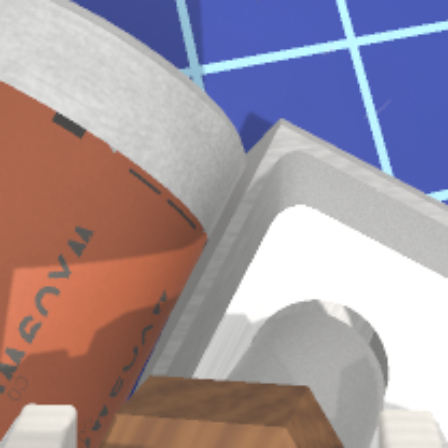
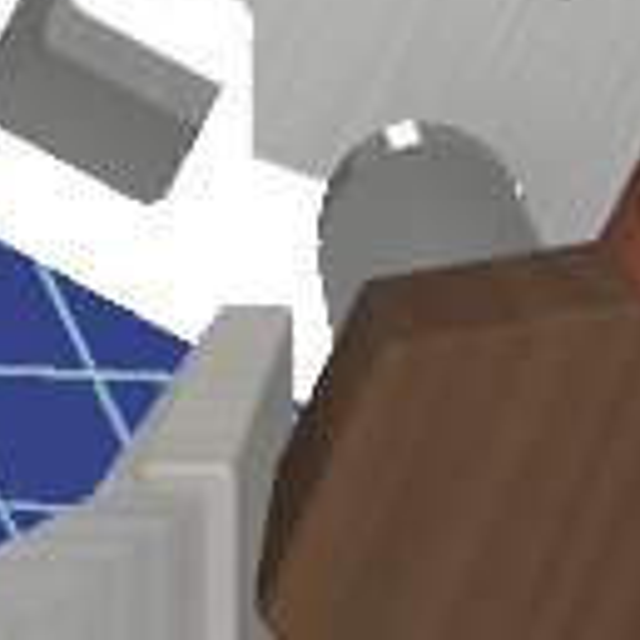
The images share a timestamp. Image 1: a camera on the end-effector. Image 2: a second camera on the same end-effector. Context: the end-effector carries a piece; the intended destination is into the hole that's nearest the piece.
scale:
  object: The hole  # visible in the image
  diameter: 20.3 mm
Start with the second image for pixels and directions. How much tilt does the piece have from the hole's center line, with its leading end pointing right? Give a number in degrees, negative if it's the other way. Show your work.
Leading end at [420, 238]
30 mm back along its center line: [479, 410]
If it were straight, that would be at [377, 410]
The difference has a component of 98.9 px right
At about 13.0 px/mm, that's 98.9 / 13.0 = 7.6 mm
Its back end leans asin(7.6 / 30) = 15° that way, so its leading end points left
Answer: -15
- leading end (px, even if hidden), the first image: [317, 378]
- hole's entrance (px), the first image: [317, 371]
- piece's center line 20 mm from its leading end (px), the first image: [279, 446]
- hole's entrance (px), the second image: [422, 228]
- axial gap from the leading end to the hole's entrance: 2.2 mm
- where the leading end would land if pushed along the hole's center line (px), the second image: [423, 228]
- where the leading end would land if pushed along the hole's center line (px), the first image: [316, 371]
